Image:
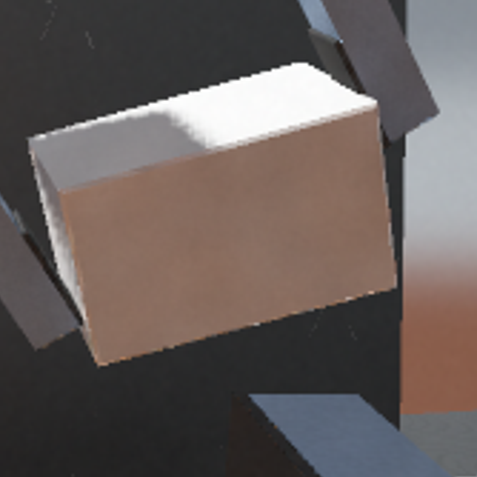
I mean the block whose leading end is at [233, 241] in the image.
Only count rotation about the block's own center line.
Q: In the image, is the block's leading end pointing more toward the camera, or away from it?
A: toward
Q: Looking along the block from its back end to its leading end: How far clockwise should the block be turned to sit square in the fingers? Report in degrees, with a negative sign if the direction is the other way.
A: 18
